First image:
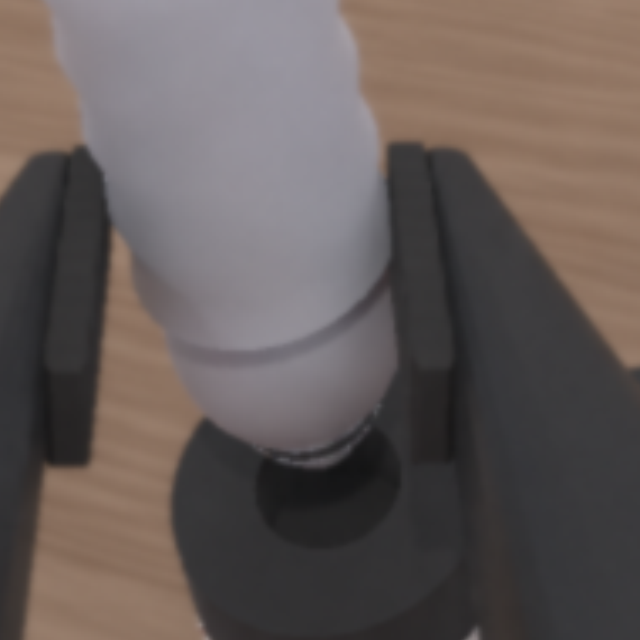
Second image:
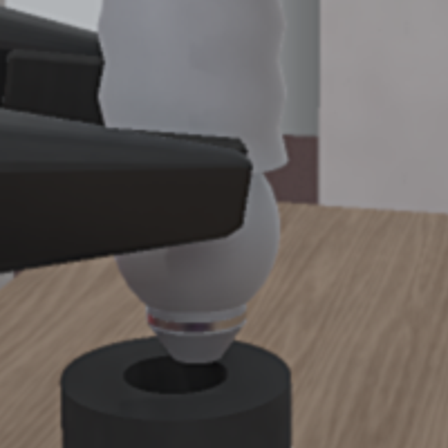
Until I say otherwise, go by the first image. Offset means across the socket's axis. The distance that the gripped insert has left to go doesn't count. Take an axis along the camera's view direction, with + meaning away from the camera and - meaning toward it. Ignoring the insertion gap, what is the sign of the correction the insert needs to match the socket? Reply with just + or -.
-
